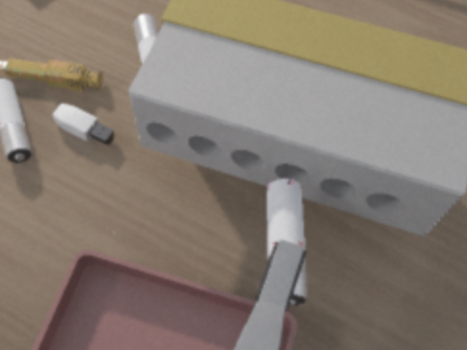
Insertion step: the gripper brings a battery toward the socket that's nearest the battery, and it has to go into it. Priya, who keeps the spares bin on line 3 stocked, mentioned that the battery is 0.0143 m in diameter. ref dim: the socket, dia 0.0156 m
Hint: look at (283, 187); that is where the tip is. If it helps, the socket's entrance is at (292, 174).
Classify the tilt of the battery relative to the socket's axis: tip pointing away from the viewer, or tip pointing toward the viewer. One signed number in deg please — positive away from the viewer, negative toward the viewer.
4
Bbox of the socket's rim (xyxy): [274, 163, 310, 184]
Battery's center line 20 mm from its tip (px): (285, 229)
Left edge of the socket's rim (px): (274, 168)
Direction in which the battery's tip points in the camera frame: [0.03, -0.89, 0.45]
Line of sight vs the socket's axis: 60°
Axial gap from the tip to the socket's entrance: 7.1 mm
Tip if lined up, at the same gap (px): (287, 188)
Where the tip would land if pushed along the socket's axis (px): (288, 173)
